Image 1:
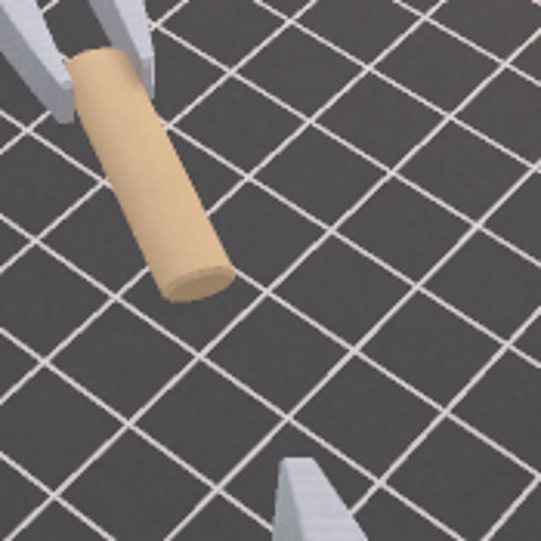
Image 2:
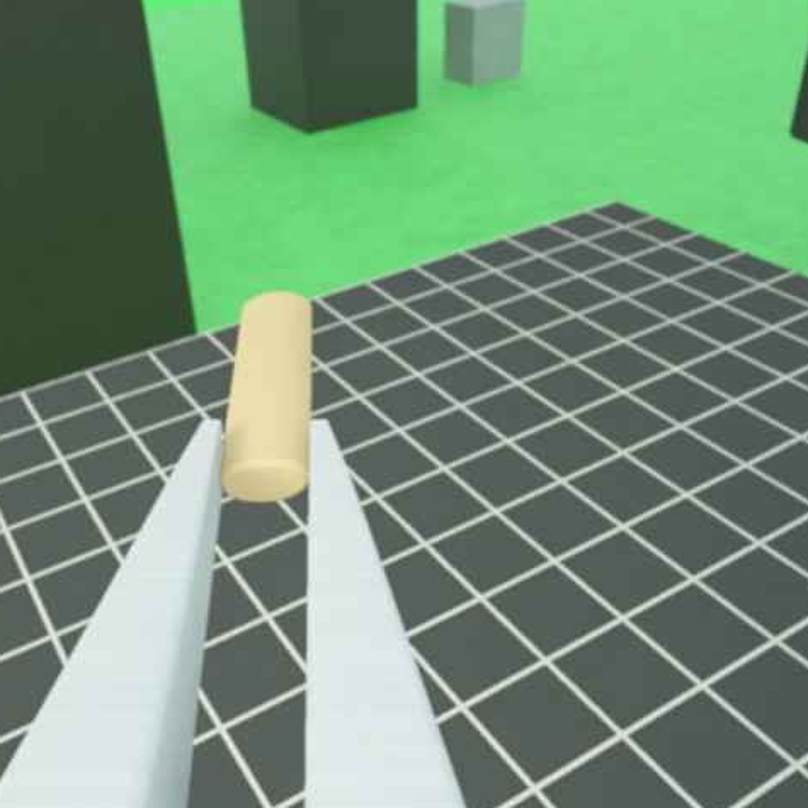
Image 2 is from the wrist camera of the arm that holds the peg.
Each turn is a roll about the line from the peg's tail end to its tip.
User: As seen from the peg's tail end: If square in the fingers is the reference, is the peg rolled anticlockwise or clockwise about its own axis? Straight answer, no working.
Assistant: Anticlockwise
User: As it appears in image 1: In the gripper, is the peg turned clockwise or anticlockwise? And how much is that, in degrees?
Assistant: Clockwise, 6°
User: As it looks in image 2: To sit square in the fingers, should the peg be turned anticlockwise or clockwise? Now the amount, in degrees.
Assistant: Clockwise, 6°
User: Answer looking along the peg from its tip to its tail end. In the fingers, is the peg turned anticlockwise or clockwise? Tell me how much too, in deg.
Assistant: Clockwise, 6°
